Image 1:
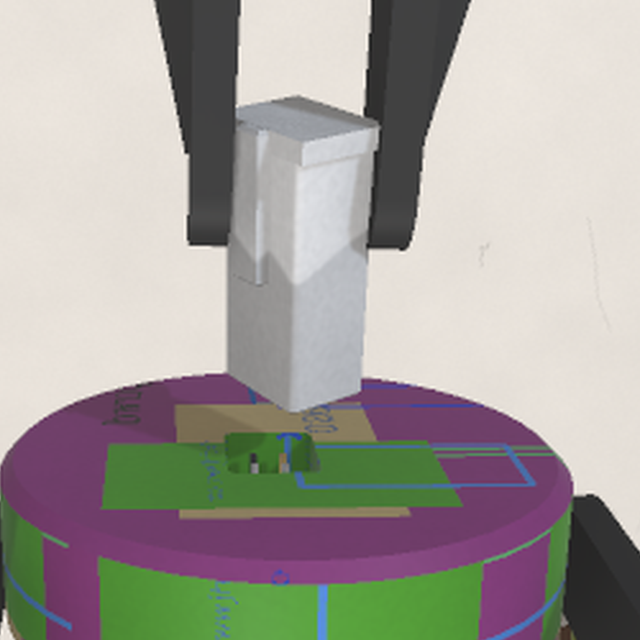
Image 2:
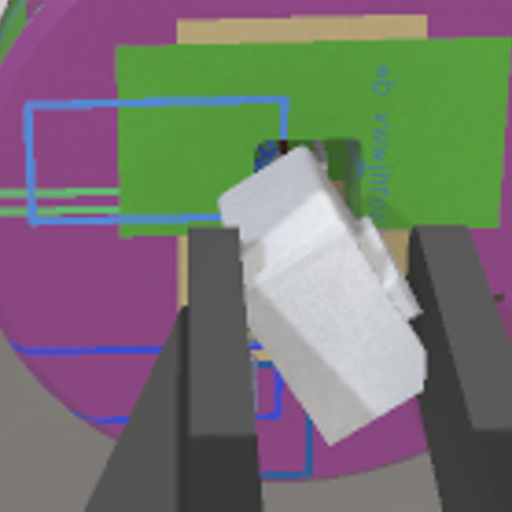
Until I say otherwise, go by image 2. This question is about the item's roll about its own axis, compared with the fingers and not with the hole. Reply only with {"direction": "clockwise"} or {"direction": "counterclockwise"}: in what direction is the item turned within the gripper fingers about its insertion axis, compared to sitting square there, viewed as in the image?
{"direction": "counterclockwise"}
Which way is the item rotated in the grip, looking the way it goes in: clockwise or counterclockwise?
counterclockwise
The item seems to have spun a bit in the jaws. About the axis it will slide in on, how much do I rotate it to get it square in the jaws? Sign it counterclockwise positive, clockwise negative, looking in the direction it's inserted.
-32°
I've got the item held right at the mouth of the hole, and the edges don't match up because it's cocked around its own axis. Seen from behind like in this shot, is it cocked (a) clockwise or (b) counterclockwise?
b
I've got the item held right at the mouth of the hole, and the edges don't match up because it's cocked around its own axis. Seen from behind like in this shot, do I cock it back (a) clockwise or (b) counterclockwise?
a
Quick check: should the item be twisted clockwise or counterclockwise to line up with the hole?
clockwise
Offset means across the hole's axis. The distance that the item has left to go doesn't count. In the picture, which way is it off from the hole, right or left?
left
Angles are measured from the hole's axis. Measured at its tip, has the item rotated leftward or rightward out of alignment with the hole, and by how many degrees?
Leftward, 2°
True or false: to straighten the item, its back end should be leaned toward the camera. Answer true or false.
false
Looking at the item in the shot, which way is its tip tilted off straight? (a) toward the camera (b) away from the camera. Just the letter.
b
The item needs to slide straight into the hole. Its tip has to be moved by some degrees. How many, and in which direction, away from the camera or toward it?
9 degrees, toward the camera.
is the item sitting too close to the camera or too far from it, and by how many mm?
too close to the camera, 2.0 mm
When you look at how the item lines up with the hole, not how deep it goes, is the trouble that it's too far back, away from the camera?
No
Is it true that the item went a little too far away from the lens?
No
